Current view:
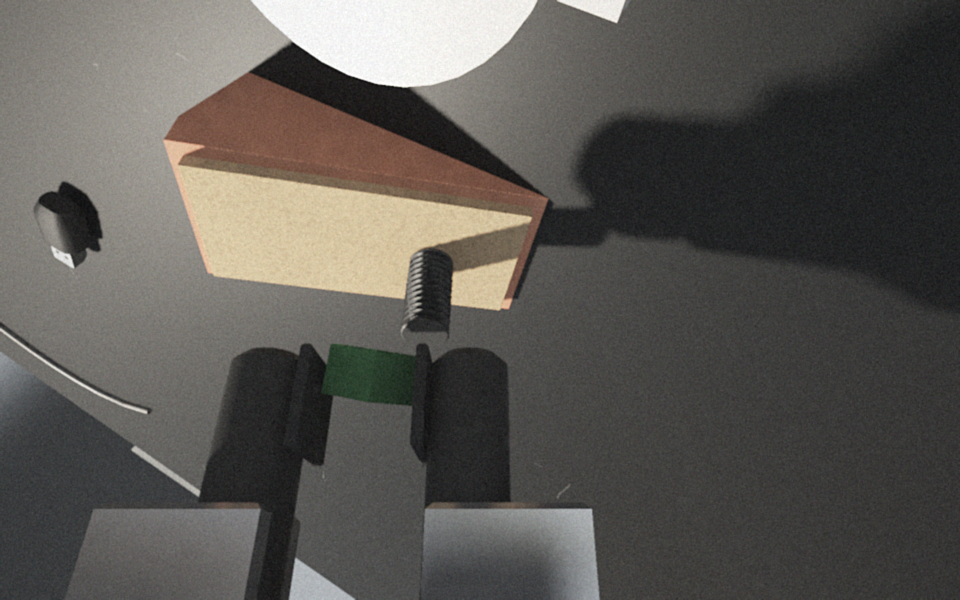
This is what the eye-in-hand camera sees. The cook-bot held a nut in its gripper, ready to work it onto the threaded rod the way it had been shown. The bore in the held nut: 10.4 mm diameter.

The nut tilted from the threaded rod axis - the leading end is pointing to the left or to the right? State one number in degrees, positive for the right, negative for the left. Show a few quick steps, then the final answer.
Leading end at x=379, y=350
10 mm back along its center line: x=369, y=405
If it were straight, that would be at x=371, y=399
The difference has a component of 2.8 px to the left
At about 5.86 px/mm, that's 2.8 / 5.86 = 0.5 mm
Its tail end leans asin(0.5 / 10) = 3° that way, so its leading end points to the right
So: +3
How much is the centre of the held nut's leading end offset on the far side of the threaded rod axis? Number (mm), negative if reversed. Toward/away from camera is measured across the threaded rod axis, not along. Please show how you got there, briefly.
Leading end at x=379, y=350, threaded rod at x=424, y=334
Gap along the axis ≈ 8.0 mm
Pushed straight on, it lands at x=384, y=314
Its miss has a component of 15.4 px nearer to the camera
Scale that way ≈ 2.97 px/mm
Offset = 15.4 / 2.97 = 5.2 mm
So: -5.2
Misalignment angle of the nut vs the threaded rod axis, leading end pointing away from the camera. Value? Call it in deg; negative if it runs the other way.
-33
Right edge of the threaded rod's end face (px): x=448, y=337
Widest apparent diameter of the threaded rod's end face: 48 px
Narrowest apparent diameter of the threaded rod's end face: 27 px
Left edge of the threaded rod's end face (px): x=400, y=332
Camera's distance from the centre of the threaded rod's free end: 10.8 cm
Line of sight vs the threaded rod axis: 56°
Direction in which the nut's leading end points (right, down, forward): [0.15, -0.98, 0.11]
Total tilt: 33°
